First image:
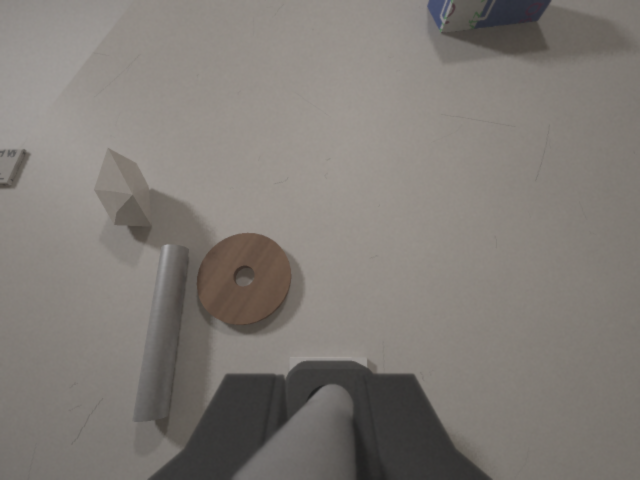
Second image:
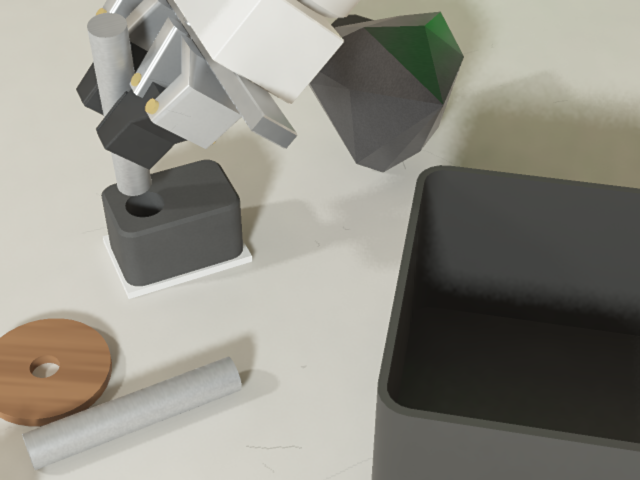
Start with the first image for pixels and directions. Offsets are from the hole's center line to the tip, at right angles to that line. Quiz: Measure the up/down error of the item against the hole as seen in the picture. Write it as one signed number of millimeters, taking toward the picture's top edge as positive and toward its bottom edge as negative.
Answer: +2.3 mm
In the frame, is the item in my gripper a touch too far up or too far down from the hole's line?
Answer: up
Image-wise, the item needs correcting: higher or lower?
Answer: Lower
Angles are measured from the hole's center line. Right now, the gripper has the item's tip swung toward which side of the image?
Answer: Right
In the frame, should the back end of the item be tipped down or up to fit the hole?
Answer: down
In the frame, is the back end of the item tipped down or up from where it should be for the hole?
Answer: up
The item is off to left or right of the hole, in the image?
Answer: Right
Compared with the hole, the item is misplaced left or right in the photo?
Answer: Right
